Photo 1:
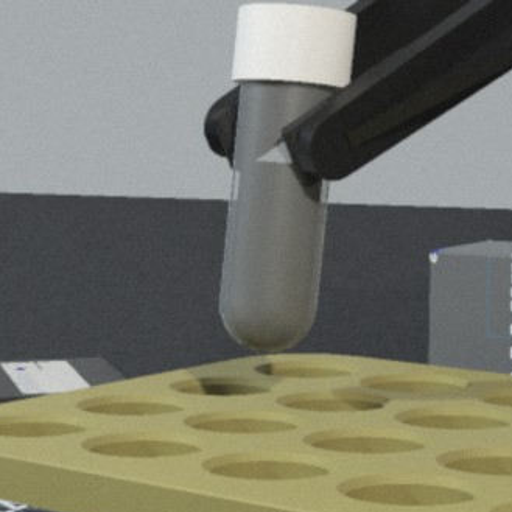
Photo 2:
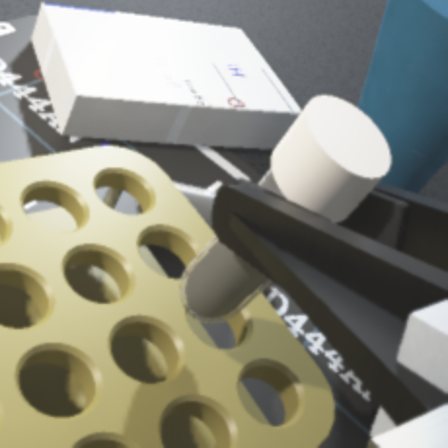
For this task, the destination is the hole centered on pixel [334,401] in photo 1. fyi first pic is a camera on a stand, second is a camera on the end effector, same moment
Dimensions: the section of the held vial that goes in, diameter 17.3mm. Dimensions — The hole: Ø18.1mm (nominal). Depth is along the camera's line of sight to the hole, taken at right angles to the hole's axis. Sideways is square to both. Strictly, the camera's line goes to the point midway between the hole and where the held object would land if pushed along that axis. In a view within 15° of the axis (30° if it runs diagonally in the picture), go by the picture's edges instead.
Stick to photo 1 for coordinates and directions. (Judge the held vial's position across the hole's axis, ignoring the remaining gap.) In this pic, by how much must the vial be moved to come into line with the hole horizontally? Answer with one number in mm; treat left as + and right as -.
-12.5 mm
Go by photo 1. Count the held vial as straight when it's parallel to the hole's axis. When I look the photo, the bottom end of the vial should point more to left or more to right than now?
right
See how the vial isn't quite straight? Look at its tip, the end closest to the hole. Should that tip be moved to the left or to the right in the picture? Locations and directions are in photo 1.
Right
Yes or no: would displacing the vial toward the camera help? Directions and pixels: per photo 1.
Yes
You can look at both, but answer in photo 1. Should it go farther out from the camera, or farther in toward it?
Farther in toward the camera, 6.0 mm.
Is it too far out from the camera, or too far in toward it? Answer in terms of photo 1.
Too far out from the camera, 6.0 mm.
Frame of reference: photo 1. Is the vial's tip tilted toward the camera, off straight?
Yes.
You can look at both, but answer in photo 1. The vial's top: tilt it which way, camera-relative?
Toward the camera.
